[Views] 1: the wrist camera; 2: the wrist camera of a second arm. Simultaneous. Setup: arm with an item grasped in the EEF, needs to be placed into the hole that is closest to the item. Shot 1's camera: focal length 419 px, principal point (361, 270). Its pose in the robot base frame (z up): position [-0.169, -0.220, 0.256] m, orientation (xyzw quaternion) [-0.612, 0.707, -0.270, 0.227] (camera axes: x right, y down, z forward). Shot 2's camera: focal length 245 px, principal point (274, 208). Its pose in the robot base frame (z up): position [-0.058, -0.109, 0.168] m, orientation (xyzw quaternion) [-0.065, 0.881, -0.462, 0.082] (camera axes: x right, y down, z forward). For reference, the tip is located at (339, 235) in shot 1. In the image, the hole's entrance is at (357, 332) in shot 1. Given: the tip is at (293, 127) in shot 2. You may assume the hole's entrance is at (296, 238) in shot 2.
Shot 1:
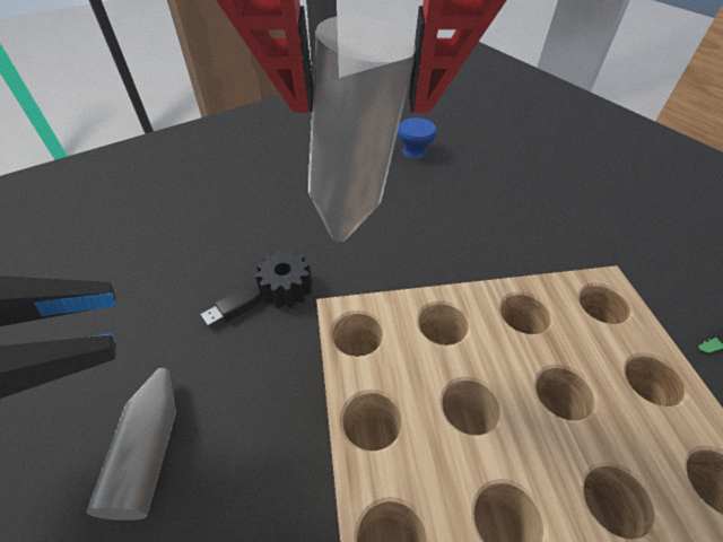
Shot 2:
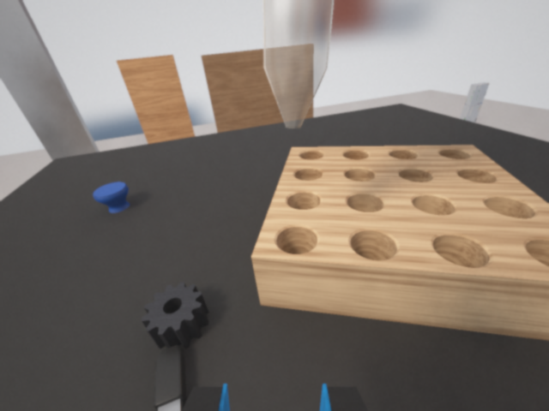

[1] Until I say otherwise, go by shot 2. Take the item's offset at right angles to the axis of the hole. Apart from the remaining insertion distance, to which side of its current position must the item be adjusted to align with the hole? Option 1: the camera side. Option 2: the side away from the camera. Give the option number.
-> 2

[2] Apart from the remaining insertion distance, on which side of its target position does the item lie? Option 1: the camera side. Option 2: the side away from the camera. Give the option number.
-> 1

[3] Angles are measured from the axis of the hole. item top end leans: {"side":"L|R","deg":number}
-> {"side":"R","deg":5}

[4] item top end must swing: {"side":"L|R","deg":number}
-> {"side":"L","deg":5}

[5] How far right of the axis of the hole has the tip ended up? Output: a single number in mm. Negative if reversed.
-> 0.8

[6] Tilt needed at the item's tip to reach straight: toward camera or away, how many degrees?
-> Away, 6°

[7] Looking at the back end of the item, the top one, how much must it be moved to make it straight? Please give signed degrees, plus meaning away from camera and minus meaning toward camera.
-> -6°

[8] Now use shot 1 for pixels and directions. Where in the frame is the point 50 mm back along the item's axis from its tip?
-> (353, 133)

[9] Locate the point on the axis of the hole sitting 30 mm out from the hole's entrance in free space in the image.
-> (357, 301)

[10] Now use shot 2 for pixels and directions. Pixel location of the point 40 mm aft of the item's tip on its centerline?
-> (297, 27)

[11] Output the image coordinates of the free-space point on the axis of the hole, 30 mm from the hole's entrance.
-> (295, 202)

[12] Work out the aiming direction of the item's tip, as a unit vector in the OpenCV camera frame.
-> [0.00, 0.88, 0.47]

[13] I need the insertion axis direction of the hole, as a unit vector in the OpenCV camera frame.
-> [0.08, 0.82, 0.56]

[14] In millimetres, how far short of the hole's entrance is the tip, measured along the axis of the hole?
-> 80.0 mm

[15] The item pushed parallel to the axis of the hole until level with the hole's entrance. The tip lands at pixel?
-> (298, 246)

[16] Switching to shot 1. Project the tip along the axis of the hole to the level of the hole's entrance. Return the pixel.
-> (343, 337)

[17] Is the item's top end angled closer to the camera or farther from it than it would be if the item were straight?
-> It's angled closer to the camera.

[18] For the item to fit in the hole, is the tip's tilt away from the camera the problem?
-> Yes

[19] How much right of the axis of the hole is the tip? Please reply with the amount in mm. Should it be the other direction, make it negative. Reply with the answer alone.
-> -8.1

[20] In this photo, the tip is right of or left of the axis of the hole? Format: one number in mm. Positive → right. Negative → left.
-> -8.1
